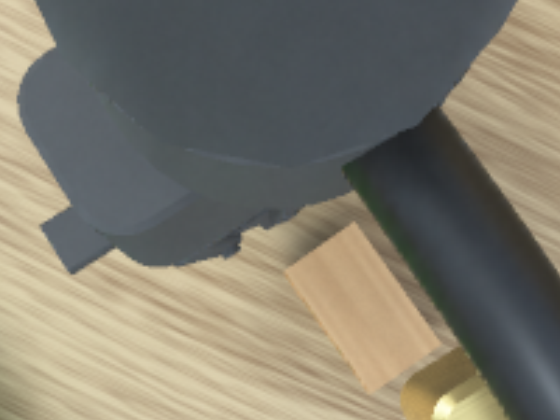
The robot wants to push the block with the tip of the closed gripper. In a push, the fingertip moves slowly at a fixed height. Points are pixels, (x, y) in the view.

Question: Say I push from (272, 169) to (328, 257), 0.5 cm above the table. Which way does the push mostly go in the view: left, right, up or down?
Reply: down

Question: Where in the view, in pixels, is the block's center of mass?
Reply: (361, 308)

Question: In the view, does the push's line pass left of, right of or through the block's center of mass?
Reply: Through it

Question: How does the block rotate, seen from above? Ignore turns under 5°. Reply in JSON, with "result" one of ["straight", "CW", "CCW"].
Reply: {"result": "straight"}
